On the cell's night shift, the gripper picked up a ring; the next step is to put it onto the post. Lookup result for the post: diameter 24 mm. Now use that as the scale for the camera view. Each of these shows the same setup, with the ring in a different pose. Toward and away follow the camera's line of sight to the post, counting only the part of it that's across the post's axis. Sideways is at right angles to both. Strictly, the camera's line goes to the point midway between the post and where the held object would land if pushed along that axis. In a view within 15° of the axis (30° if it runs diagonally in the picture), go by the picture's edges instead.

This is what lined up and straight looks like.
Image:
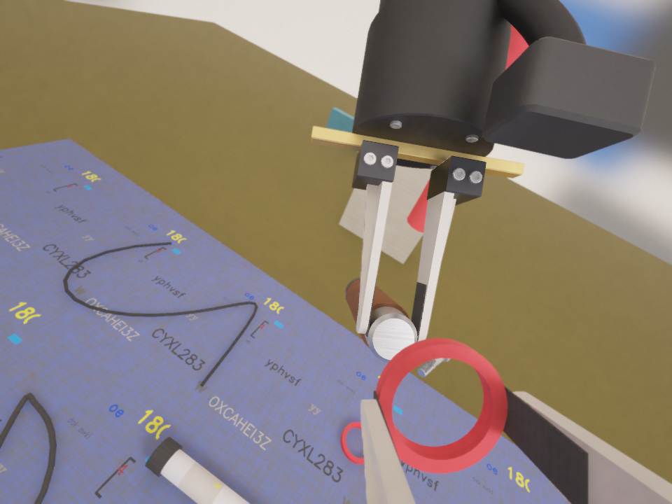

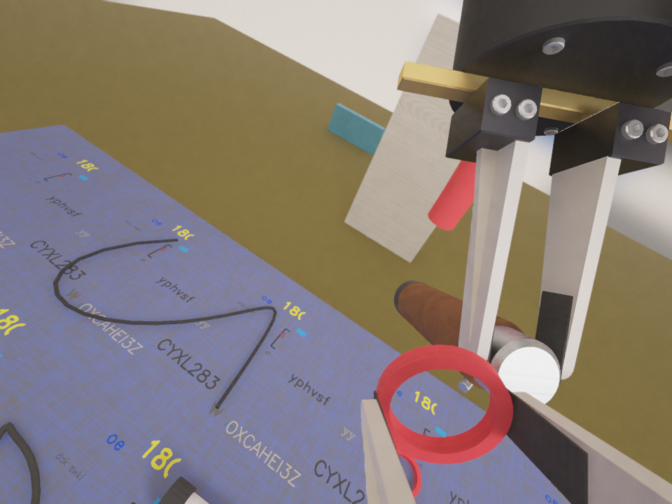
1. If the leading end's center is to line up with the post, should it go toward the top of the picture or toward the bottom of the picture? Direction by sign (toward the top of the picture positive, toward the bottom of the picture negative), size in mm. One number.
+23
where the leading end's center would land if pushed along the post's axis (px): [431, 389]

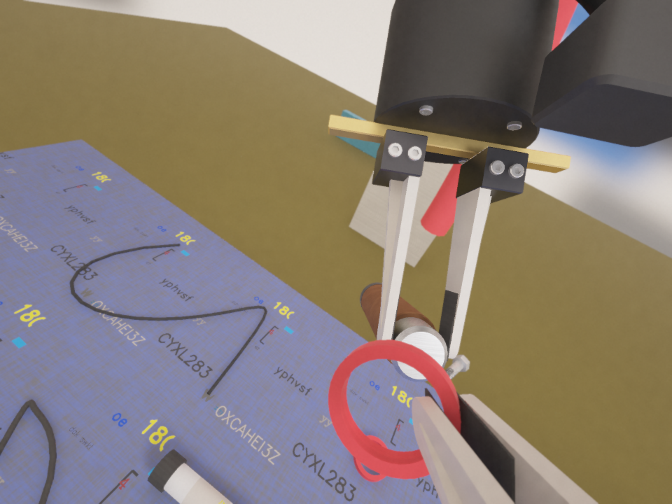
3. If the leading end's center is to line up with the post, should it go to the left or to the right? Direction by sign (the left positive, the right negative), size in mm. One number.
-16
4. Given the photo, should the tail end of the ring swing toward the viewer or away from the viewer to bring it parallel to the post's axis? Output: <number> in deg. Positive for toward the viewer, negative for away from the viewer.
-12
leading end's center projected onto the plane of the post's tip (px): [375, 355]

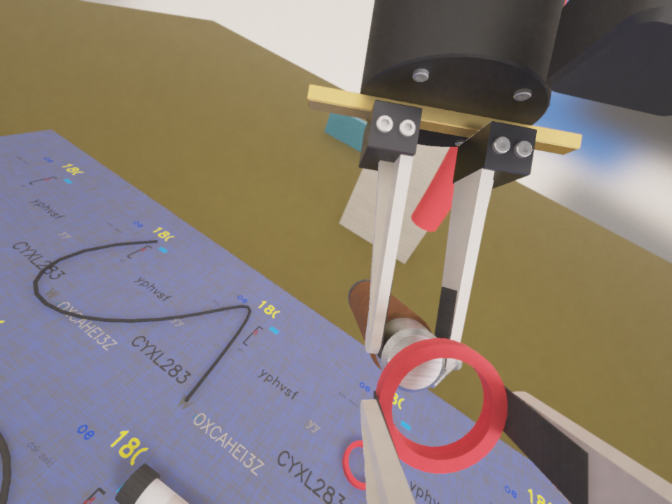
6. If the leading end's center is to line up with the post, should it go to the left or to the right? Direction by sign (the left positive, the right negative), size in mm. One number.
0
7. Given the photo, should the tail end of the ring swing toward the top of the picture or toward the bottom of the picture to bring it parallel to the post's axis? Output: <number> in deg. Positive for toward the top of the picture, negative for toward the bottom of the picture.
0
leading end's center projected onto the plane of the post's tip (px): [415, 370]

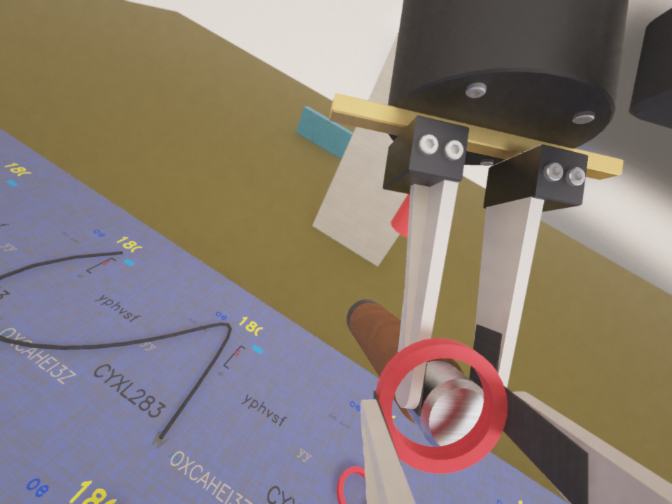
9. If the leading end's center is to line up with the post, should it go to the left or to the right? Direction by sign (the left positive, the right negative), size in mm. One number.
-1
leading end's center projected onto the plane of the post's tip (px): [430, 393]

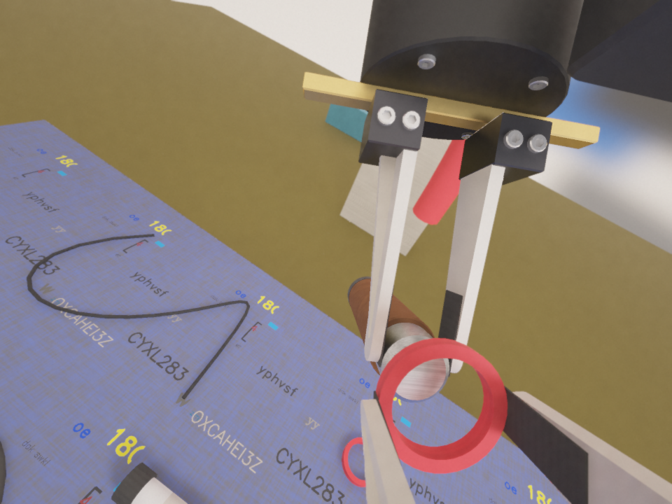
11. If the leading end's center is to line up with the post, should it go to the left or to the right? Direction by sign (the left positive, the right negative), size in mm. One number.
0
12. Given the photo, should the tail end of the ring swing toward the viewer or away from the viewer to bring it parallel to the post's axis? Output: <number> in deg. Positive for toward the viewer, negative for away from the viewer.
-1
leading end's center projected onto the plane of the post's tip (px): [421, 376]

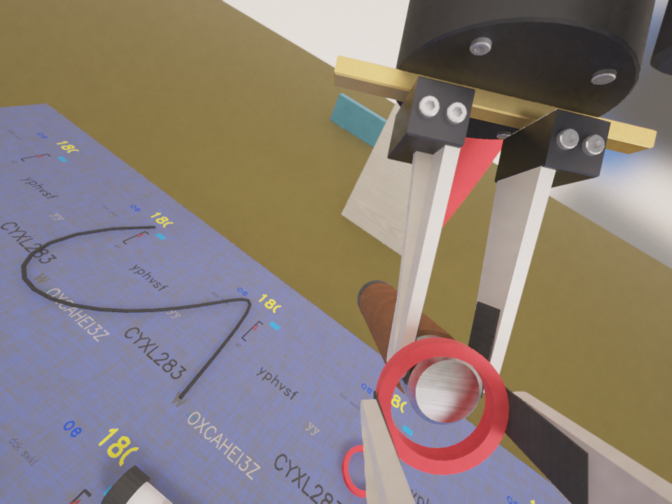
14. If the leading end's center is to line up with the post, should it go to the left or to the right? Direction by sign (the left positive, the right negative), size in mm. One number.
-4
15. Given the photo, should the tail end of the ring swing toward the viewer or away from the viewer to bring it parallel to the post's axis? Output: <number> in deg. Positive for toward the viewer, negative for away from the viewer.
-5
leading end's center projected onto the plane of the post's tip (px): [432, 393]

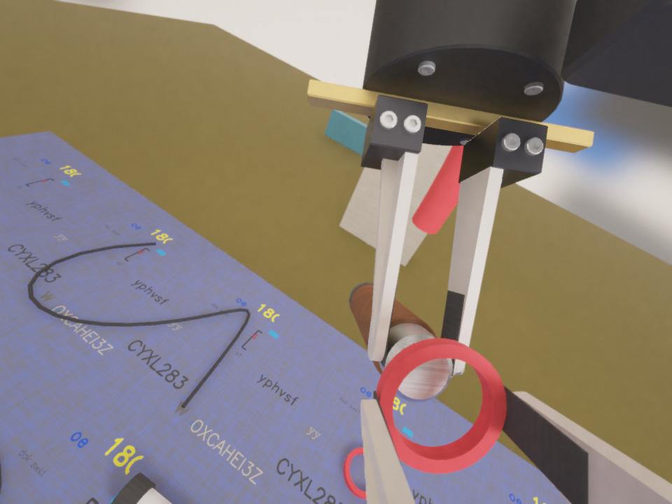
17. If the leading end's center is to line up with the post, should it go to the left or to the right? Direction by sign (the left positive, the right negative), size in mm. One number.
0
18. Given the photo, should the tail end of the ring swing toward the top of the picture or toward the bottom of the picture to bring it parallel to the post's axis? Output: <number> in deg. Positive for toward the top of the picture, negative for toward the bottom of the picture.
+1
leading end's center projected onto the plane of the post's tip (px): [420, 377]
